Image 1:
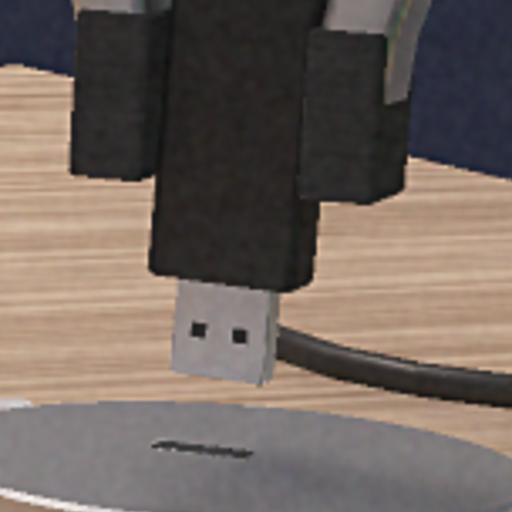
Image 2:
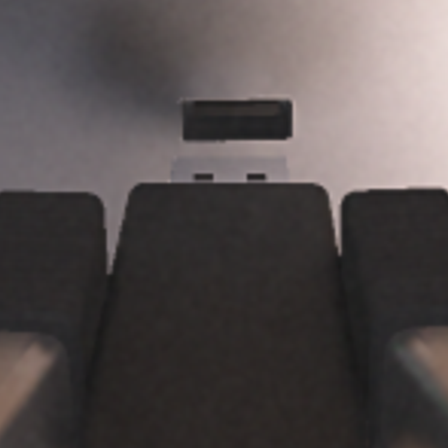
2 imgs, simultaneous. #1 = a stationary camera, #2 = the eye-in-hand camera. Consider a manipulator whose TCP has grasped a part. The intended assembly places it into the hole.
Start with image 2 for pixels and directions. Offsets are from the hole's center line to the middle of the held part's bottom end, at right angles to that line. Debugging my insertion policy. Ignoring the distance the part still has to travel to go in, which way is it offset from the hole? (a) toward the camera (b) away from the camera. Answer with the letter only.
b
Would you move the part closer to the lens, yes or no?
Yes
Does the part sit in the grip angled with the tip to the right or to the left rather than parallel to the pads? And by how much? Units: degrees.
right, 2°
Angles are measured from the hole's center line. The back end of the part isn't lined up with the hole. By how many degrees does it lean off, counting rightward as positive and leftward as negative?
-2°
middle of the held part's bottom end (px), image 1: x=220, y=376
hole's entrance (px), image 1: x=202, y=449
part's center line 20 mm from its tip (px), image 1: x=235, y=214
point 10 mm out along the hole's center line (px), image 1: x=207, y=369
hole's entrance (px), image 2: x=236, y=120
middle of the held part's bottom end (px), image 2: x=230, y=175
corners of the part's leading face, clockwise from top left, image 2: x=173, y=155, x=288, y=155, x=287, y=194, x=174, y=193
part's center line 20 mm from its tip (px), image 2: x=228, y=266
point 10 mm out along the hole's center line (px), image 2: x=238, y=155
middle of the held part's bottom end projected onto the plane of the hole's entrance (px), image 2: x=229, y=143
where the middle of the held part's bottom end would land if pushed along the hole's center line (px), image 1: x=216, y=446
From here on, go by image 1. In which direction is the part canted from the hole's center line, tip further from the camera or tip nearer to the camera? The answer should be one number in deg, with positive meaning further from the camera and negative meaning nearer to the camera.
0
